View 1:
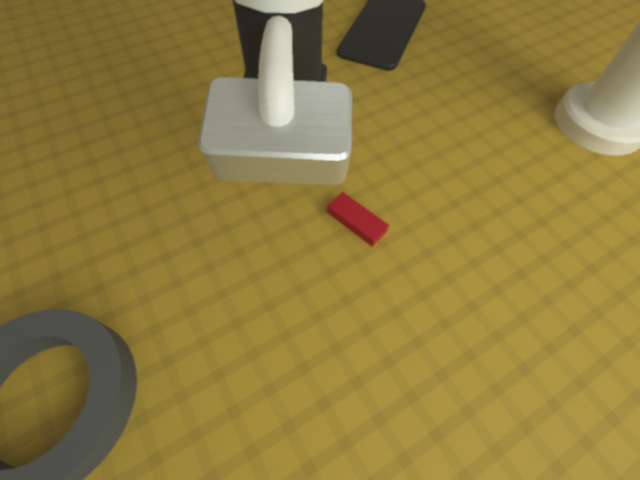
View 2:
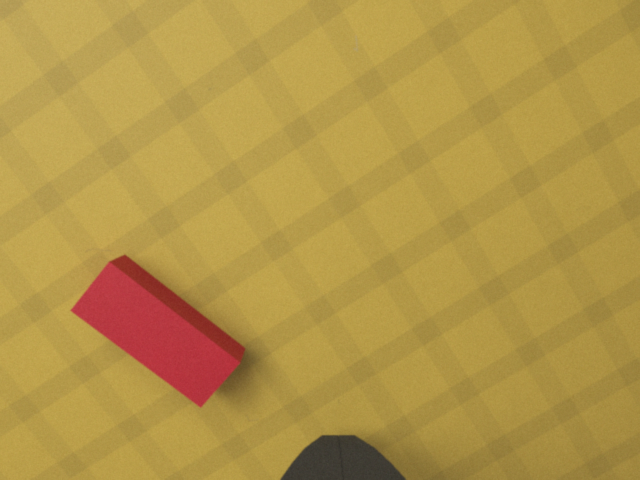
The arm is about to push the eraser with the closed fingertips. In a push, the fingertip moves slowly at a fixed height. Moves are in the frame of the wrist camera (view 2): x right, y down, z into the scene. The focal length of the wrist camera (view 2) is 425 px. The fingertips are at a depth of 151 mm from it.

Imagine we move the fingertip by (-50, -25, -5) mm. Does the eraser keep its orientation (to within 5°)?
No

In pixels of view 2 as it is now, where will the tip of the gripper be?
(193, 373)

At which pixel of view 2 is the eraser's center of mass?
(162, 330)

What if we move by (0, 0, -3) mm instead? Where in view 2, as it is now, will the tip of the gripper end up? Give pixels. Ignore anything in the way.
(338, 443)
